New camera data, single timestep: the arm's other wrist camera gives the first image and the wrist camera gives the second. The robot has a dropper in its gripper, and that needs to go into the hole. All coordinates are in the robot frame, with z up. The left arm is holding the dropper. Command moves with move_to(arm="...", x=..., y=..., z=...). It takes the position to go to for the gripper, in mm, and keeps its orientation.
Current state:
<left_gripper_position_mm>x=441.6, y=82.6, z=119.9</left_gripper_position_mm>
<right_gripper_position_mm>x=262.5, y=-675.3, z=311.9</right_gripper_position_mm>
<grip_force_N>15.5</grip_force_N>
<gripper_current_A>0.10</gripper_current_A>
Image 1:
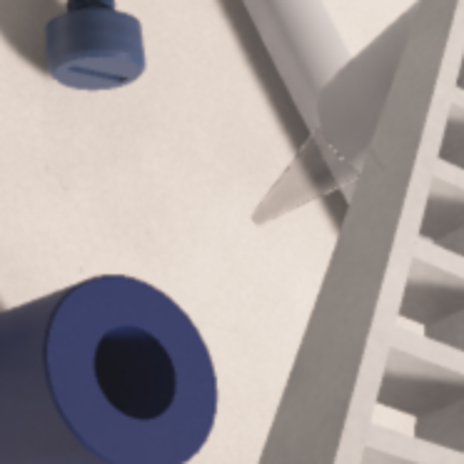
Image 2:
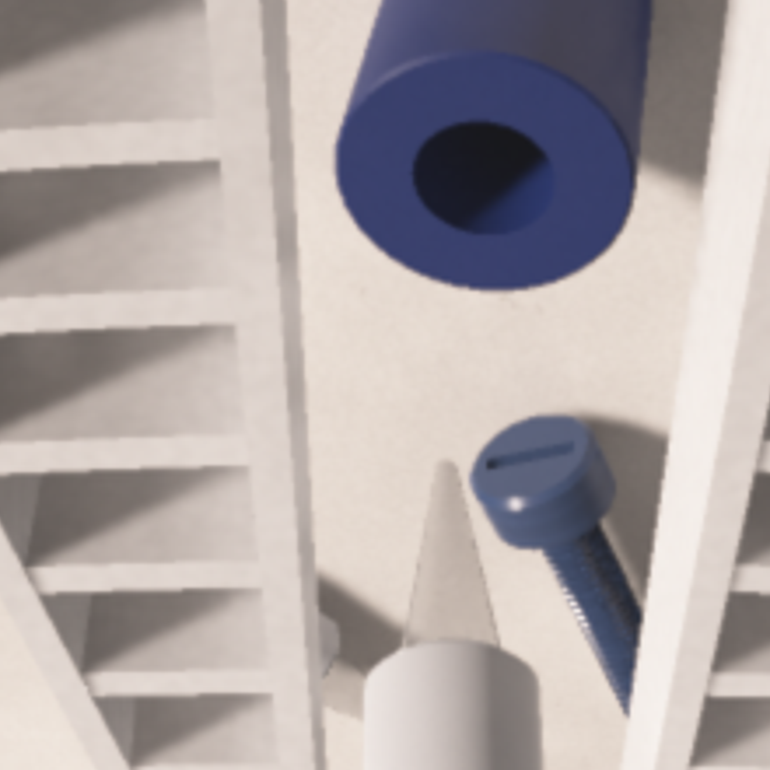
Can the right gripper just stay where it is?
move_to(arm="right", x=262.5, y=-675.3, z=311.9)
